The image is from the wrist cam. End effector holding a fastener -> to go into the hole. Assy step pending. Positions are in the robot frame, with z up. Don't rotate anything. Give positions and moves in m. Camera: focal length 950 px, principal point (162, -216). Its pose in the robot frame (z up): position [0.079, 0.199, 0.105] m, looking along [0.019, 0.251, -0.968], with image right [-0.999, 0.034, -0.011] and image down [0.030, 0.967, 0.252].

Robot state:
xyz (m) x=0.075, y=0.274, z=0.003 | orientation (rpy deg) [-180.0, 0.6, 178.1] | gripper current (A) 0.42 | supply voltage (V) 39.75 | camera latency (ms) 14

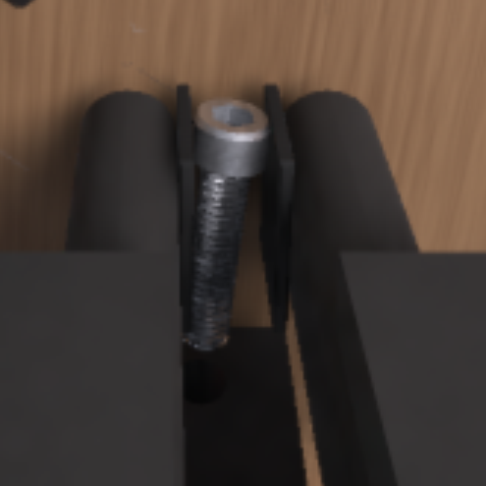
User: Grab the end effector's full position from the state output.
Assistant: x=0.075, y=0.274, z=0.003
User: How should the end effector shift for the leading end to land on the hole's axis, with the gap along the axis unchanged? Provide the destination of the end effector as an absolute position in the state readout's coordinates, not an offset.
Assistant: x=0.075, y=0.274, z=0.004
